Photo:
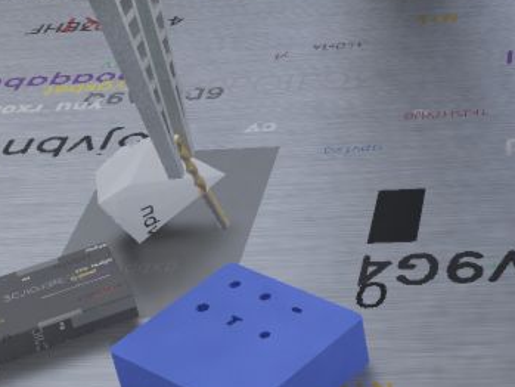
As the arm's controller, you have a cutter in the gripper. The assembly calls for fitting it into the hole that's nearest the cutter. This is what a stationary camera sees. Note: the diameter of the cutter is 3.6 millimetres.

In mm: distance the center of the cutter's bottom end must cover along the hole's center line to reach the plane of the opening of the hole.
24 mm

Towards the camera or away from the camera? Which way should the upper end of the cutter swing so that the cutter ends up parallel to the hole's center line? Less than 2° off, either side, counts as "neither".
away

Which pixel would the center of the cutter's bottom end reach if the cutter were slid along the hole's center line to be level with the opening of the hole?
[237, 284]

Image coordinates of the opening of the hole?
[234, 284]

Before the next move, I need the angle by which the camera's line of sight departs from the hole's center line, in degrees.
56°

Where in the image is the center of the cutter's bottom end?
[224, 224]

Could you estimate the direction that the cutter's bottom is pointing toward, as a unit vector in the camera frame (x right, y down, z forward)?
[0.12, 0.43, 0.89]

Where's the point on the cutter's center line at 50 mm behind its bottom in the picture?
[180, 151]

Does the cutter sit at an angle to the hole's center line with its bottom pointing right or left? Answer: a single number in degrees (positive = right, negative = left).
9

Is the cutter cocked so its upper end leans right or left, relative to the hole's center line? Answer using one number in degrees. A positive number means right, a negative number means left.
-9

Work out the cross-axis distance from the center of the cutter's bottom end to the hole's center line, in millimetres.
1 mm
